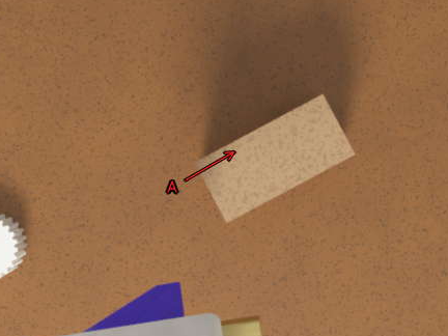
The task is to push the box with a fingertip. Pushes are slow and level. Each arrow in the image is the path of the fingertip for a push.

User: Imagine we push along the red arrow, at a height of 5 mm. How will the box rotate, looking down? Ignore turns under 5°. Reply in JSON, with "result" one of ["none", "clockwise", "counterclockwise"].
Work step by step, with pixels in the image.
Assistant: The push goes from (185, 180) to (233, 152).
In the image, it goes mostly right.
The center of mass is at (273, 156).
The push's line passes above the center of mass.
Pushing right, above the center of mass, turns it clockwise.
Answer: {"result": "clockwise"}
